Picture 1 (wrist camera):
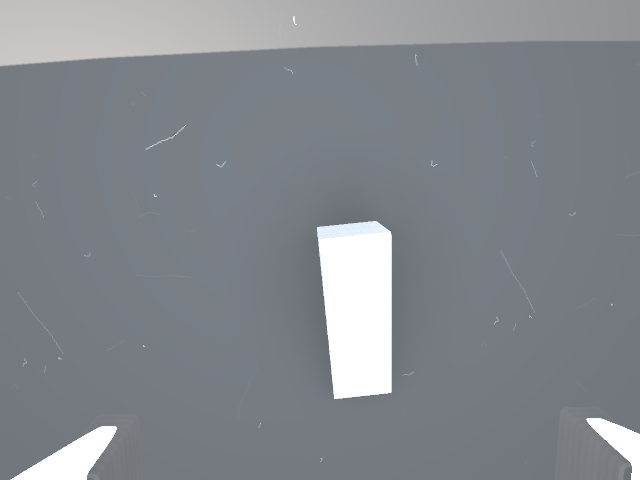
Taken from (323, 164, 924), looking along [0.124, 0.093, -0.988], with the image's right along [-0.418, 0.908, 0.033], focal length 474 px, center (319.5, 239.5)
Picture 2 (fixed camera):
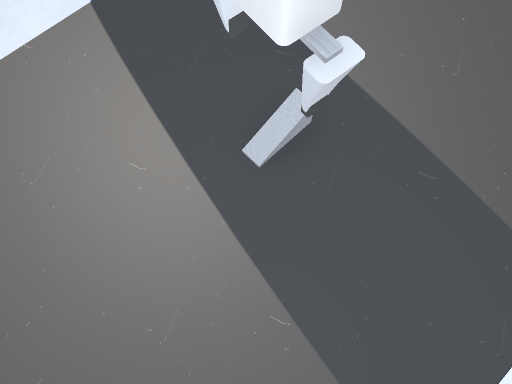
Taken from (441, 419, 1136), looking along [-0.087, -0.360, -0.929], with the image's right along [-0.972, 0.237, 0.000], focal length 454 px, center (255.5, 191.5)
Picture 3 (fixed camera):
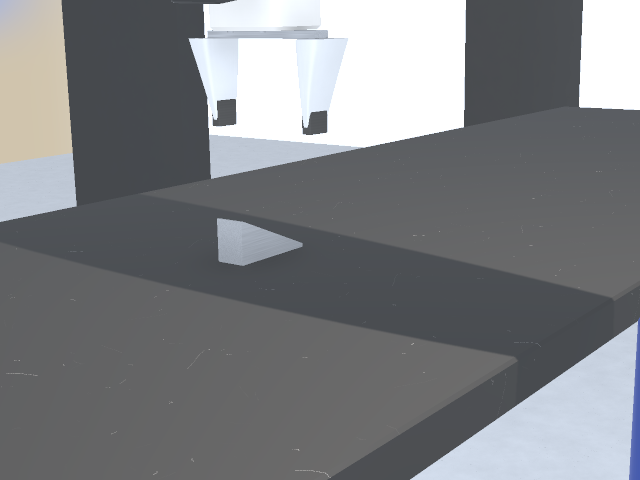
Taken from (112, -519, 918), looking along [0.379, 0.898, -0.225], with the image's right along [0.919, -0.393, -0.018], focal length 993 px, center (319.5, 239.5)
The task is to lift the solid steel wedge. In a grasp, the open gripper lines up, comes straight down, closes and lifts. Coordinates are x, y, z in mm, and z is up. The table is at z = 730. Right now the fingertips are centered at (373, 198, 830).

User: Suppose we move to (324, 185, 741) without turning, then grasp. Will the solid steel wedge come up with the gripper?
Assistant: No
